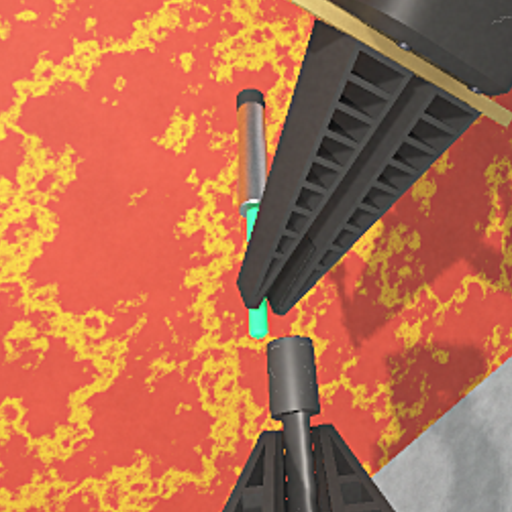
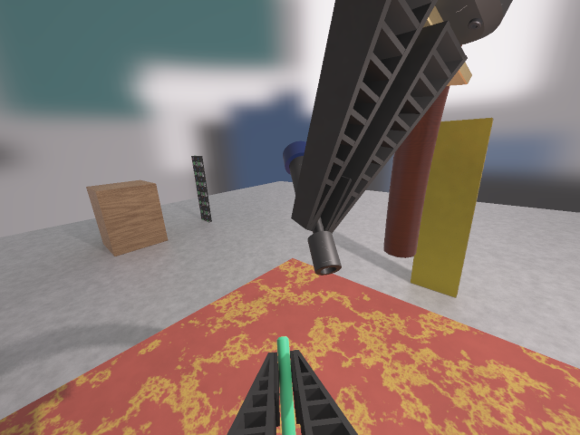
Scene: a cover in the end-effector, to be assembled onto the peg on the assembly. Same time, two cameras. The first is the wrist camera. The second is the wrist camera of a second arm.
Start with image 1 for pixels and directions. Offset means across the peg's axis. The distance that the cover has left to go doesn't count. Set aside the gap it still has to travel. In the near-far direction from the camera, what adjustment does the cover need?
Move it farther from the camera.
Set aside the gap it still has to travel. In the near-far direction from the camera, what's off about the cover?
It's too near the camera.
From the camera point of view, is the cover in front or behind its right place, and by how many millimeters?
In front, 53.1 mm
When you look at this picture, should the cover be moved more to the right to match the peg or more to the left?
left
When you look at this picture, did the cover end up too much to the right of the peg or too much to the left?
right
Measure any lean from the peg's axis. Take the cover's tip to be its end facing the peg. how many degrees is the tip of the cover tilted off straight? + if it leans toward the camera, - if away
+6°
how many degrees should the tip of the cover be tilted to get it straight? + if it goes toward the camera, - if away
-6°
